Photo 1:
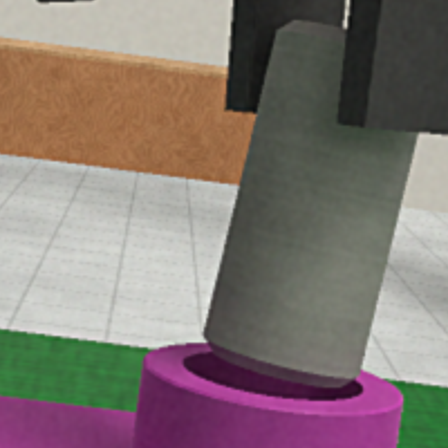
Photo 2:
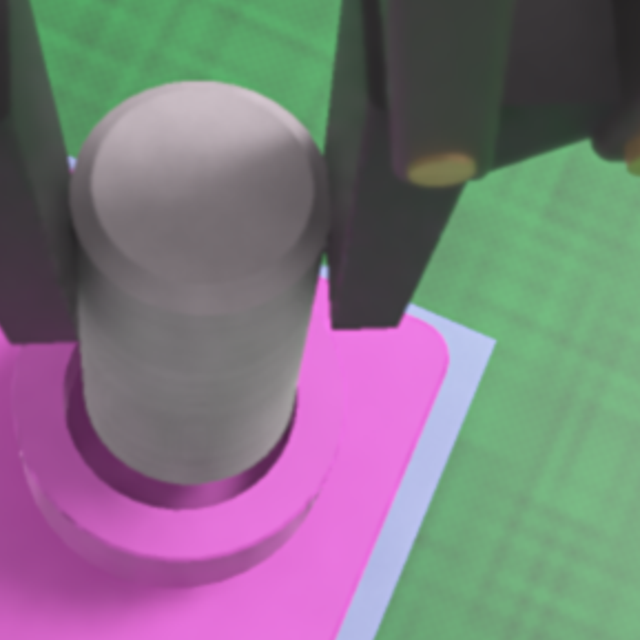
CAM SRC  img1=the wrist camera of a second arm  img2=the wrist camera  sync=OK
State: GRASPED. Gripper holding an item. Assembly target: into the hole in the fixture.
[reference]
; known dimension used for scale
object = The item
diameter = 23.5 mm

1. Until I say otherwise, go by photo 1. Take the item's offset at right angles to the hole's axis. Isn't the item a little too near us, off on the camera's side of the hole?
Yes
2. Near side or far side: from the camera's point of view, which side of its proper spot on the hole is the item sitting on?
Near side
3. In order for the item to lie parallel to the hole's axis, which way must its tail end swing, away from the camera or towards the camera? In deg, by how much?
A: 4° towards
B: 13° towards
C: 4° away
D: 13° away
A
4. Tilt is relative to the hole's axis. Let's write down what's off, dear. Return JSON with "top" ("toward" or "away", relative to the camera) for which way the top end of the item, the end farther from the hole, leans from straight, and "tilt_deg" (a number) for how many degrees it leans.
{"top": "away", "tilt_deg": 4}
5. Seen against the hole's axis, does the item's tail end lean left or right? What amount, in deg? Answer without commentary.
Right, 6°
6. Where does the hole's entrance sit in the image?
[272, 374]
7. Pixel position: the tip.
[277, 367]
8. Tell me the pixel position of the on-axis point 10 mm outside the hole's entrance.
[281, 307]
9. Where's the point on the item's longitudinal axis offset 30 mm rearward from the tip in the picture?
[326, 167]
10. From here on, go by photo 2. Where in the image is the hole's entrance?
[181, 395]
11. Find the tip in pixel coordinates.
[189, 392]
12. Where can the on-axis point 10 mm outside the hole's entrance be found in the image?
[183, 372]
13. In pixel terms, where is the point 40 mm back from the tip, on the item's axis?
[200, 234]
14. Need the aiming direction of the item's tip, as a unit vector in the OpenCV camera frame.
[-0.11, 0.35, 0.93]
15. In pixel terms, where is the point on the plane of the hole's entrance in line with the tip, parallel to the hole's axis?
[189, 395]
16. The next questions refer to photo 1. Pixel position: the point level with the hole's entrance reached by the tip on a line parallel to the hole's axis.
[276, 376]
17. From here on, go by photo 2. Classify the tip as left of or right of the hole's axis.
Right
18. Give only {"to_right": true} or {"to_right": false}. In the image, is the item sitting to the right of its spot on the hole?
{"to_right": true}
